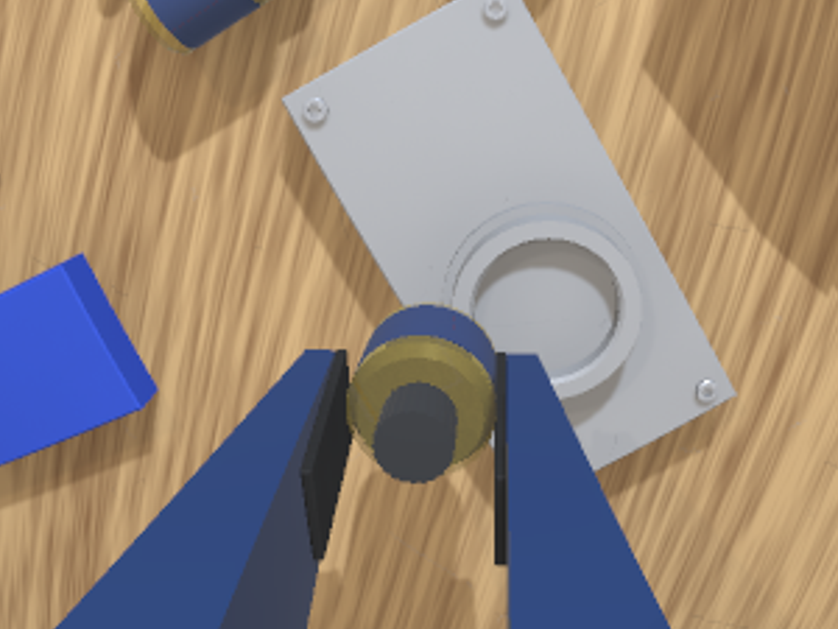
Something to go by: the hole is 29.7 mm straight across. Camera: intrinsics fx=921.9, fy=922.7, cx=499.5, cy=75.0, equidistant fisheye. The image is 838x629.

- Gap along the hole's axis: 13 mm

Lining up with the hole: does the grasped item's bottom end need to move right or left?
Right

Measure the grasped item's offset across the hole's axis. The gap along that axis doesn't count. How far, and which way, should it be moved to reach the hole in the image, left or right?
23 mm right
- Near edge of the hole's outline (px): (545, 243)
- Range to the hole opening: 18.8 cm

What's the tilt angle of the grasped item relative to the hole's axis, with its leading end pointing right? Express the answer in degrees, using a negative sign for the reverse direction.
1
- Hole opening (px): (547, 313)
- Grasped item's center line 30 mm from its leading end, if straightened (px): (422, 429)
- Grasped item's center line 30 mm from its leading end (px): (418, 424)
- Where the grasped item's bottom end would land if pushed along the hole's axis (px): (434, 338)

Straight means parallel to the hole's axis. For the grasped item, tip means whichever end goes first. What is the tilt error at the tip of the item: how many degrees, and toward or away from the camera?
2° away from the camera

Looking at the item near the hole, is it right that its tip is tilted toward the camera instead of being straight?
No

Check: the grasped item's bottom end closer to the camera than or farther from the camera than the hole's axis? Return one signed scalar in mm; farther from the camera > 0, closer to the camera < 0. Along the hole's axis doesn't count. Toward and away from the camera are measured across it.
4

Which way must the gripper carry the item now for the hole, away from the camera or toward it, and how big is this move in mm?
Toward the camera, 4 mm.
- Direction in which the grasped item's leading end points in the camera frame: [0.00, -0.04, 1.00]
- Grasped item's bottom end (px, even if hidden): (431, 361)
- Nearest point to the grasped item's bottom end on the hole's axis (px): (552, 334)
